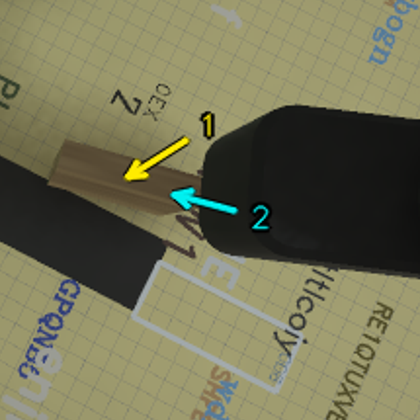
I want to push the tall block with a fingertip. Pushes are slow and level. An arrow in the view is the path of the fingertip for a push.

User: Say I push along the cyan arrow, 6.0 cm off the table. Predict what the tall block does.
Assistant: It slides along with almost no turn.

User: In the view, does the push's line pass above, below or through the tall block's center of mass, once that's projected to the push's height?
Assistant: Through it

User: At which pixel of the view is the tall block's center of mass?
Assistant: [117, 181]

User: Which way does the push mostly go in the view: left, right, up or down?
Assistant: left

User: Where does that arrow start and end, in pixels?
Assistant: From [234, 210] to [174, 194]
